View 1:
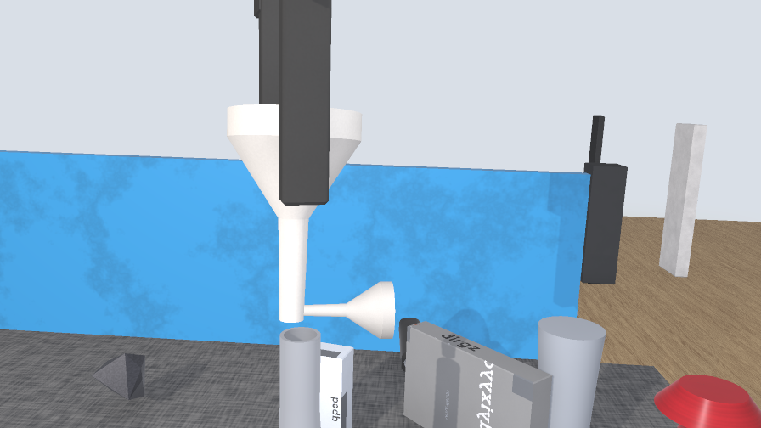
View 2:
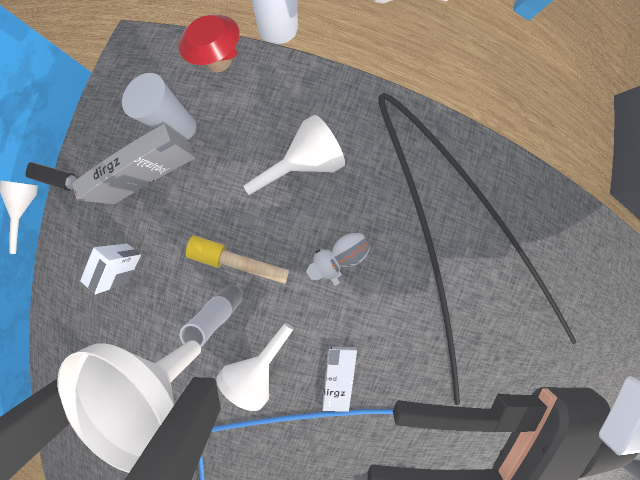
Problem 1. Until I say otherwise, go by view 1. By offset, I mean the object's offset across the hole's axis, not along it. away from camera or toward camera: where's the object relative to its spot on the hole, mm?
toward camera, 3 mm
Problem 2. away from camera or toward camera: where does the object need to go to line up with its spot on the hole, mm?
away from camera, 3 mm
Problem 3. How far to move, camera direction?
3 mm away from the camera.
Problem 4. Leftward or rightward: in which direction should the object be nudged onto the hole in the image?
Rightward
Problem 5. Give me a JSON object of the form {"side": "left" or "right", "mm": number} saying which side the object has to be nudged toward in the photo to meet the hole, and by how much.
{"side": "right", "mm": 3}
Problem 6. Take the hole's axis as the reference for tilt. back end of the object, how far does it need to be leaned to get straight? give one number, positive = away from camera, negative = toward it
-6°
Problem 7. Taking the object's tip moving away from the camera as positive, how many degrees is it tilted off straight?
-6°
